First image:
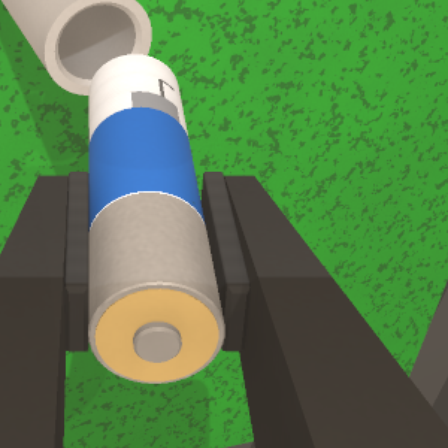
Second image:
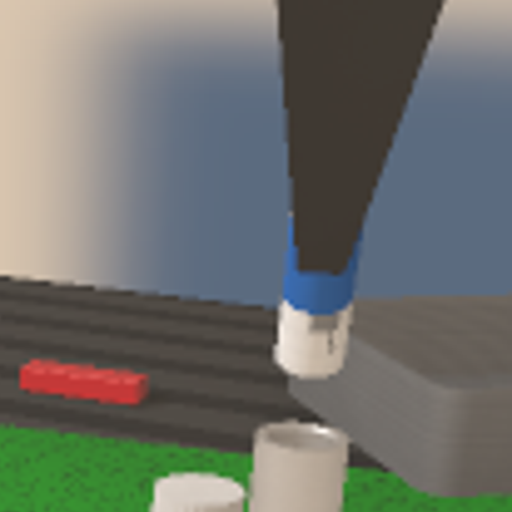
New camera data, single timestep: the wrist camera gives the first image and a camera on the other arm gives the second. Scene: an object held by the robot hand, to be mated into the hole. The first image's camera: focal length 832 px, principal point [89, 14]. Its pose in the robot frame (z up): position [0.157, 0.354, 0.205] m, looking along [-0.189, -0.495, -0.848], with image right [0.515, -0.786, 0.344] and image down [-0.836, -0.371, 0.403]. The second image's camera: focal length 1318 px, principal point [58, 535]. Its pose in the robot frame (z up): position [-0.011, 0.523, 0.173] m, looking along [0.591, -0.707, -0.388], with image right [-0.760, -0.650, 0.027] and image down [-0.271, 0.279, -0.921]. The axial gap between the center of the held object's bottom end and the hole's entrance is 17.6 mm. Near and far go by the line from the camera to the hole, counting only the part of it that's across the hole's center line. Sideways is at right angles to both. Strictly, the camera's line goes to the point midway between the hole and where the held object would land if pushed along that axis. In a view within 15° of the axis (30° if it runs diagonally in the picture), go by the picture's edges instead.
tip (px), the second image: [309, 359]
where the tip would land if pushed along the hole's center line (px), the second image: [301, 437]
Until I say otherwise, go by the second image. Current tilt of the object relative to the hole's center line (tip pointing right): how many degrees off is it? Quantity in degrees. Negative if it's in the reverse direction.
-1
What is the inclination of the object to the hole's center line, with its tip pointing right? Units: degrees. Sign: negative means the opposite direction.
-1
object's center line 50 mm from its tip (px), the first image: [156, 337]
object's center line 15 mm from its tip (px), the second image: [317, 300]
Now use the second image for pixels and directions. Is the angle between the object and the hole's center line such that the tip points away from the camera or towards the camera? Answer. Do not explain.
away
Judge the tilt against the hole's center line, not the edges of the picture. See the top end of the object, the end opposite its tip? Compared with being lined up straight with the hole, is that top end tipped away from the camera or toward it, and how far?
Toward the camera, 20 degrees.
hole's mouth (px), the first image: [99, 45]
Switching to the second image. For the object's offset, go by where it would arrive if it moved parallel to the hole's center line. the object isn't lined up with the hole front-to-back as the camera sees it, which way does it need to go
back, away from the camera
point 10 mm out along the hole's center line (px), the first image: [120, 71]
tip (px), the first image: [133, 92]
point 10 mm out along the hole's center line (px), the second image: [306, 392]
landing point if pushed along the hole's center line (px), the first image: [94, 44]
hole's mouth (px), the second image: [302, 436]
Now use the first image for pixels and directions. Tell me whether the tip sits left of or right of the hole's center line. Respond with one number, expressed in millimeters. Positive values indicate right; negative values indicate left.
-0.6
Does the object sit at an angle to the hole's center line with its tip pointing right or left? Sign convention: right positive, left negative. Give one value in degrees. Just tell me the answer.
16
